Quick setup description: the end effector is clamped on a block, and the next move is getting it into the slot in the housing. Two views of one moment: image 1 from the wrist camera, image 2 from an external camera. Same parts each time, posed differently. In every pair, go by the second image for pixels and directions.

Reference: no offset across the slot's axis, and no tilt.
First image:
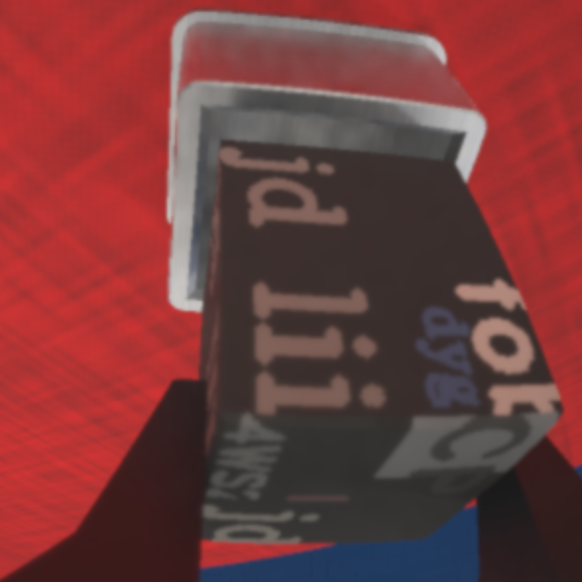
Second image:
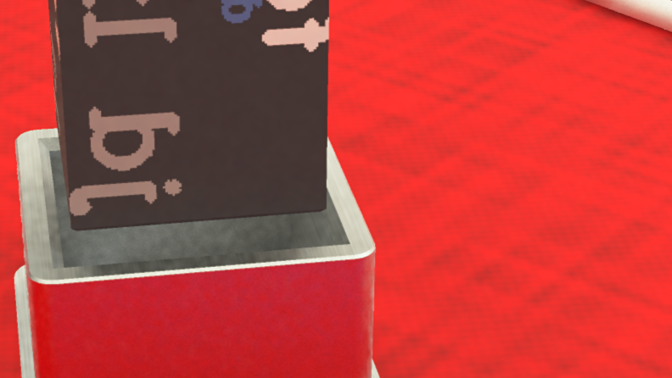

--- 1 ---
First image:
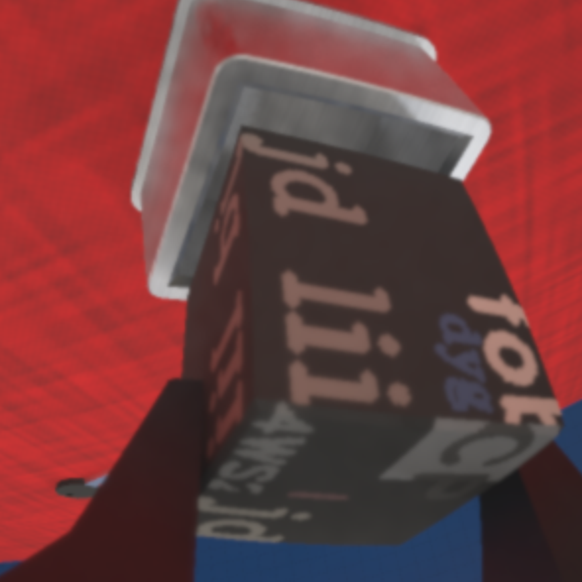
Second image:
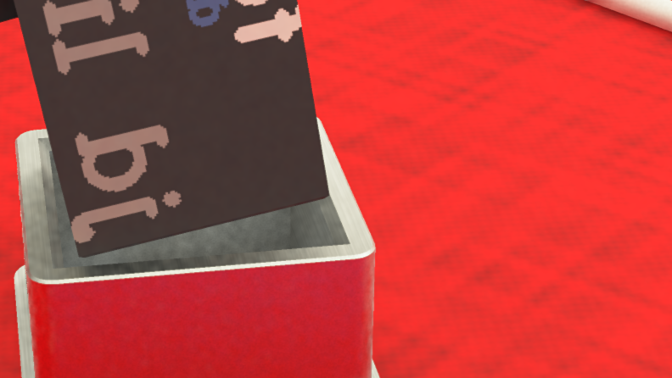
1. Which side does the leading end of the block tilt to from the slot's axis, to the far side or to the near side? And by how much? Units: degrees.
far side, 0.7 degrees
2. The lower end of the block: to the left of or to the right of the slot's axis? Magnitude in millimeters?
left, 0.1 mm
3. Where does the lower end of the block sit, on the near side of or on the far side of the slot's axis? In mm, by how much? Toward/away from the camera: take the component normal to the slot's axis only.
near side, 2.4 mm
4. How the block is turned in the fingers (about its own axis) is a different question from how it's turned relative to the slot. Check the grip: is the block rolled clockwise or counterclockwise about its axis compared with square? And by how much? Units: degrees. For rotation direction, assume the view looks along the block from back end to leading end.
clockwise, 9.0 degrees
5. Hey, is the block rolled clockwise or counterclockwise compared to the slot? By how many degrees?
counterclockwise, 2.7 degrees
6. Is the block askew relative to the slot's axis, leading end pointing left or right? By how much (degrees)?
right, 9.1 degrees

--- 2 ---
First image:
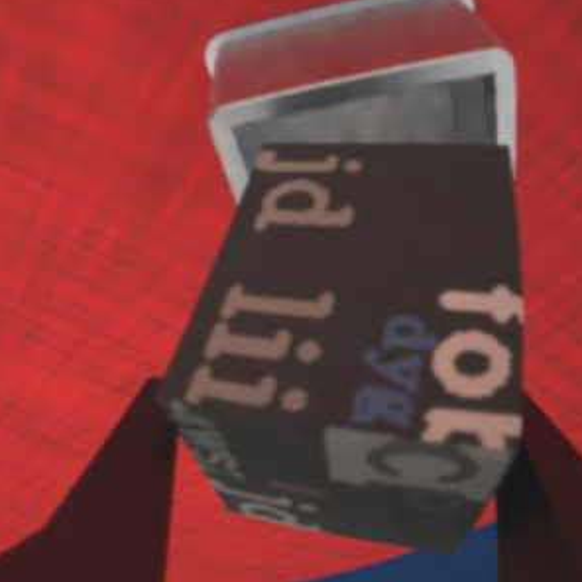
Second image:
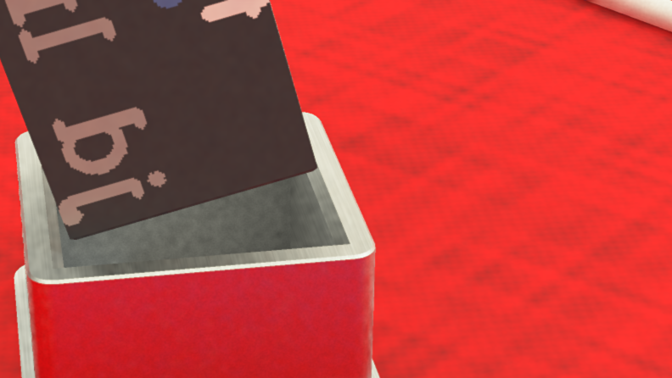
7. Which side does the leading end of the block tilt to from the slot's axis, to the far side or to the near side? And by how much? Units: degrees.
far side, 2.1 degrees
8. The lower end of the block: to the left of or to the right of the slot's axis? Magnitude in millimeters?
right, 0.3 mm
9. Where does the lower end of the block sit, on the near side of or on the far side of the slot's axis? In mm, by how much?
near side, 0.2 mm
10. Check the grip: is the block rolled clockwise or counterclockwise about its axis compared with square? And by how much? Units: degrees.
counterclockwise, 20.1 degrees
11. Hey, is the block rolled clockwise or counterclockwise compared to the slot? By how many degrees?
clockwise, 3.1 degrees
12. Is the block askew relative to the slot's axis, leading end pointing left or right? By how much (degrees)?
right, 15.0 degrees

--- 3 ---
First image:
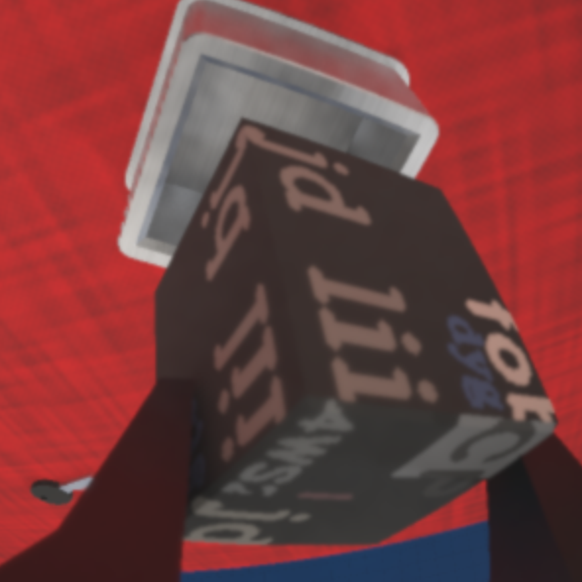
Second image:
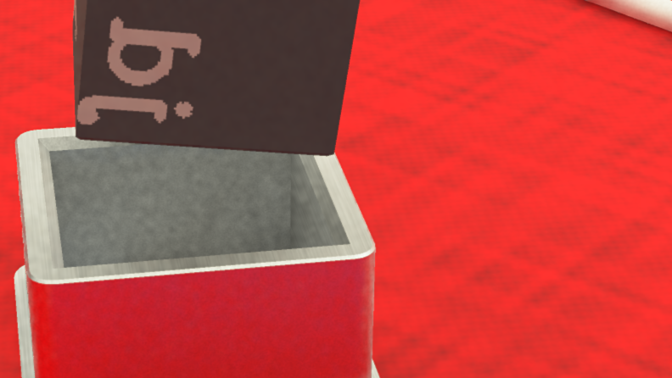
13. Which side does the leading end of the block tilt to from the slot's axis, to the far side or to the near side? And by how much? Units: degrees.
far side, 2.2 degrees
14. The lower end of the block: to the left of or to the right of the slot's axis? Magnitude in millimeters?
right, 2.1 mm
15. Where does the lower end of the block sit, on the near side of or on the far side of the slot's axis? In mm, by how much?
far side, 1.8 mm
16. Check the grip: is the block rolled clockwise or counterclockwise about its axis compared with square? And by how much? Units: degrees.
clockwise, 18.0 degrees
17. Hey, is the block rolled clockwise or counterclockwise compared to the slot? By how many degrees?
clockwise, 3.0 degrees
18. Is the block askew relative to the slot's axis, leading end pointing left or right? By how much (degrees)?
left, 7.5 degrees
